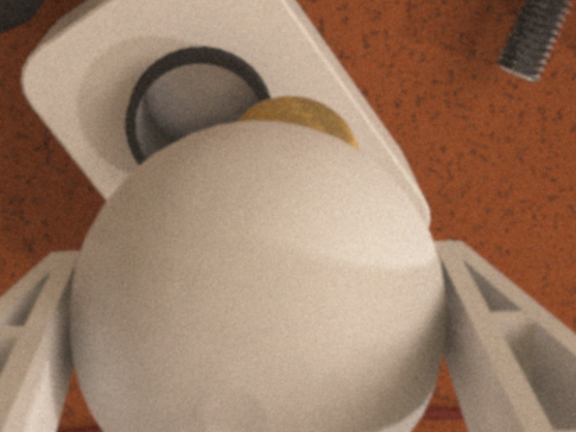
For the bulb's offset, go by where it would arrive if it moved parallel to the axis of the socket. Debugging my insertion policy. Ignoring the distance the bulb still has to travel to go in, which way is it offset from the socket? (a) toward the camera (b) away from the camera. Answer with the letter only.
a

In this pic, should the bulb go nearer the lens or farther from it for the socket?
Farther

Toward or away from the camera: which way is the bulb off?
Toward the camera

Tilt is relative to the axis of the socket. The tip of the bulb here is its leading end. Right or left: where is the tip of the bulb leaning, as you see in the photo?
right

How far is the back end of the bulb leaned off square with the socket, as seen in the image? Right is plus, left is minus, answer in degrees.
-7.7°

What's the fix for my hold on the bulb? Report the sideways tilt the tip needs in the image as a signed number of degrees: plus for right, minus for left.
-7.7°

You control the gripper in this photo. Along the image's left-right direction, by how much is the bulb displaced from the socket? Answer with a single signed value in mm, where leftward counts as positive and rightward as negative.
-18.1 mm
